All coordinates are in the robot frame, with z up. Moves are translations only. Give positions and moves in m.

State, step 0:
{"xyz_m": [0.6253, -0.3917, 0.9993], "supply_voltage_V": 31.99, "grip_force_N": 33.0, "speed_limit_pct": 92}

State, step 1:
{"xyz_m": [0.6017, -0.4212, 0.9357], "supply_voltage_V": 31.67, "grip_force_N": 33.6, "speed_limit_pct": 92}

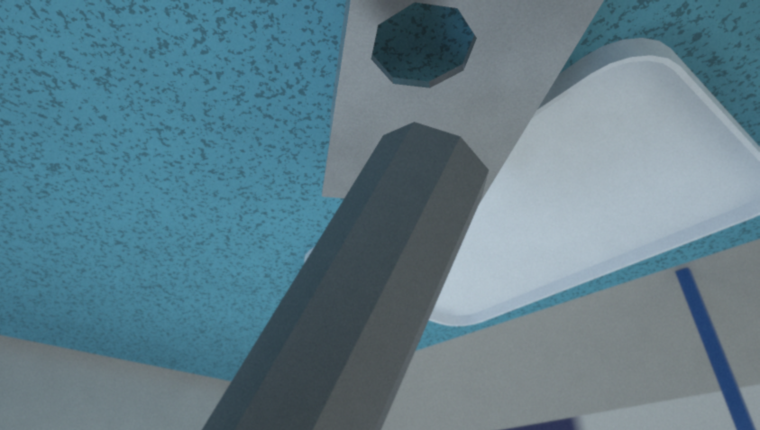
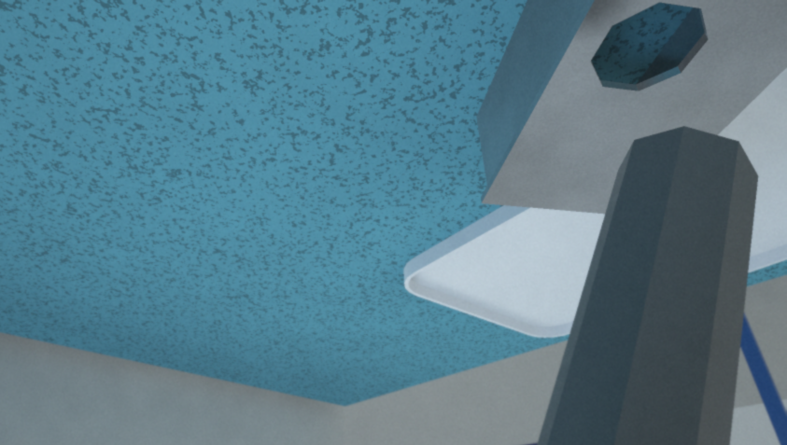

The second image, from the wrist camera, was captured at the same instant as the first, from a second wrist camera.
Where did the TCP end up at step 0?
[0.6253, -0.3917, 0.9993]

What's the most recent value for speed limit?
92%

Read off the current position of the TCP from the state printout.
[0.6017, -0.4212, 0.9357]

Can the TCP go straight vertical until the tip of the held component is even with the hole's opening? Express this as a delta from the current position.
[0.0000, 0.0000, -0.0383]

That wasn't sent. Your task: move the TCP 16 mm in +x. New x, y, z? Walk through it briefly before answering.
Now at [0.6017, -0.4212, 0.9357]
Move by [0.0160, 0.0000, 0.0000]
x: 0.6017 + 0.0160 = 0.6177
y: -0.4212 + 0.0000 = -0.4212
z: 0.9357 + 0.0000 = 0.9357
So: [0.6177, -0.4212, 0.9357]
